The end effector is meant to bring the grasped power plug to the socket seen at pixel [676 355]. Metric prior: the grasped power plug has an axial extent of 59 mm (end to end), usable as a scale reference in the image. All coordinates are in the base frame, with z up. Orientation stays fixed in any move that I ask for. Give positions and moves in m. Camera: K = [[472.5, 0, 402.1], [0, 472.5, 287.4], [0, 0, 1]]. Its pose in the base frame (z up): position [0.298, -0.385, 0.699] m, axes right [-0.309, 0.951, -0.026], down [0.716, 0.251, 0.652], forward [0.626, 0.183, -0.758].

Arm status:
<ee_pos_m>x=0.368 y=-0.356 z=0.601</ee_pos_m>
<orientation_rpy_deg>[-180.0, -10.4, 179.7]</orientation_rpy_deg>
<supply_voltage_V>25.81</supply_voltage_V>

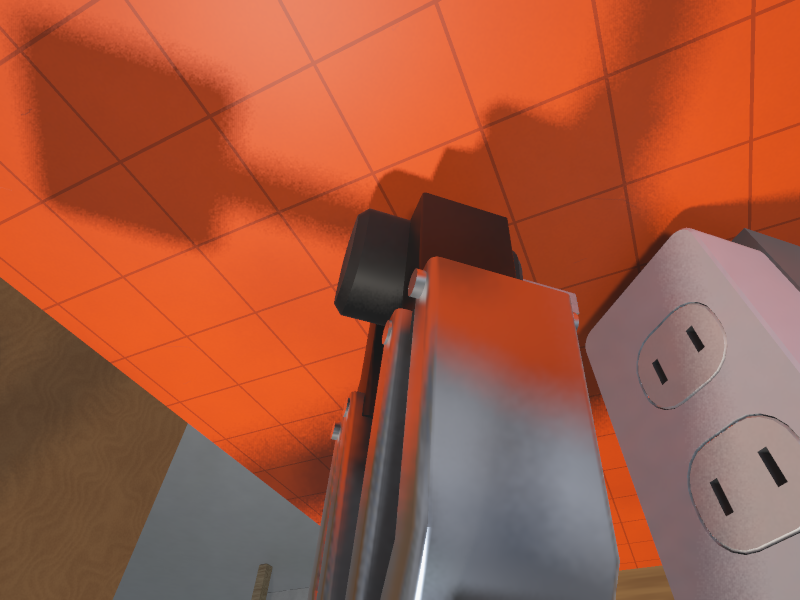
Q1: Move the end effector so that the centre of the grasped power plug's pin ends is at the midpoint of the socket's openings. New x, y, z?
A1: x=0.360 y=-0.333 z=0.614
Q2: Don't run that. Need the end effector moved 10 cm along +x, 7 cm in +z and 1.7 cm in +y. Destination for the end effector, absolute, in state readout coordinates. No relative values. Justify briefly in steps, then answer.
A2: Now at x=0.368 y=-0.356 z=0.601
Move by x=0.100 y=0.017 z=0.070
x: 0.368 + 0.100 = 0.468
y: -0.356 + 0.017 = -0.339
z: 0.601 + 0.070 = 0.671
So: x=0.468 y=-0.339 z=0.671
